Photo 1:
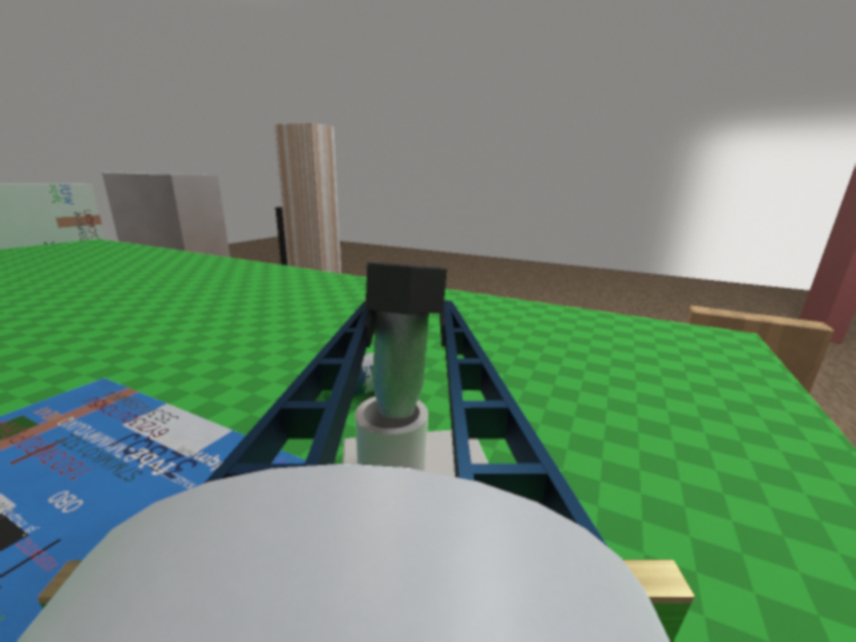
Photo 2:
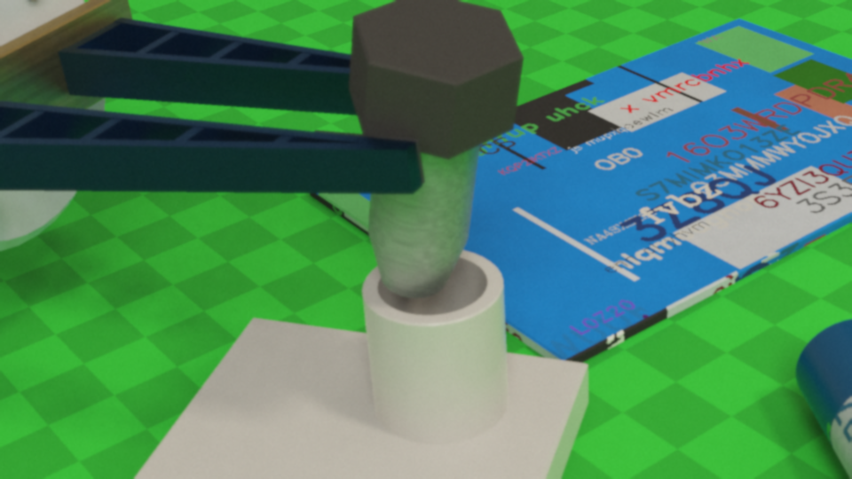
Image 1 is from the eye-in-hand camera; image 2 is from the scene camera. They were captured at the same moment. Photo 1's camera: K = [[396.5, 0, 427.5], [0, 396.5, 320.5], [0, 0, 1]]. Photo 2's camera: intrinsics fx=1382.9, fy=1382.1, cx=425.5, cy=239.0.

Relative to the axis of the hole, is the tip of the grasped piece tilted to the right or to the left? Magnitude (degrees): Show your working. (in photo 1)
Tip at (396, 411)
50 mm back along its center line: (403, 294)
If it were straight, that would be at (395, 298)
The difference has a component of 8.6 px to the right
At about 2.54 px/mm, that's 8.6 / 2.54 = 3.4 mm
Its top leans asin(3.4 / 50) = 4° that way, so its tip points to the left
So: 4° left
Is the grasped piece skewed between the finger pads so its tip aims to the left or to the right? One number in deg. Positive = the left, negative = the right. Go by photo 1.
4
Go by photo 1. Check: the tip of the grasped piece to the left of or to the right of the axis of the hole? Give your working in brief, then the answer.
Tip at (396, 411), hole at (391, 412)
Gap along the axis ≈ 2.6 mm
Pushed straight in, it lands at (396, 416)
Its miss has a component of 4.4 px to the right
Scale that way ≈ 2.32 px/mm
Offset = 4.4 / 2.32 = 1.9 mm
So: right
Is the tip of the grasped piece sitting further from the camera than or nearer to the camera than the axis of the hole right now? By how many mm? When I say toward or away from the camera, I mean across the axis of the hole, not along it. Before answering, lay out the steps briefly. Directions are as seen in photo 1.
Photo 1: tip at (396, 411), hole at (391, 412)
Photo 2: tip at (413, 276), hole at (432, 284)
Let g be the gap along the axis, d the offset away from photo 1's camera, and s the offset to the right in photo 1
s ≈ 1.9 mm
In photo 1 it looks 0.3 mm out along the axis: 0.84 g + 0.54 d = 0.3
In photo 2 it looks -4.0 mm across the axis (right is positive): 0.91 d - 0.42 s = -4.0
Solving: g = 2.6 mm, d = -3.5 mm
So: 3.5 mm nearer
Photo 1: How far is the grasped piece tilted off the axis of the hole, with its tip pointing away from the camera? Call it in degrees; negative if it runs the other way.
-11
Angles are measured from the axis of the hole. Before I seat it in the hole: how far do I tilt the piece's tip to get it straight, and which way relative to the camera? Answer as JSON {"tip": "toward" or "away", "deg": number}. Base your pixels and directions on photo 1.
{"tip": "away", "deg": 11}
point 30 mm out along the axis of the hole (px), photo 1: (391, 349)
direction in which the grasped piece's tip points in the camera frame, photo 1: [-0.07, 0.99, 0.15]
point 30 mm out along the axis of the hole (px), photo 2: (423, 165)
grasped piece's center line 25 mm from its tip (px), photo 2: (422, 186)
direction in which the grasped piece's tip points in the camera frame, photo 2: [-0.08, 0.78, 0.63]
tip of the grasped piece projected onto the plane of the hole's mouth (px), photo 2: (414, 285)
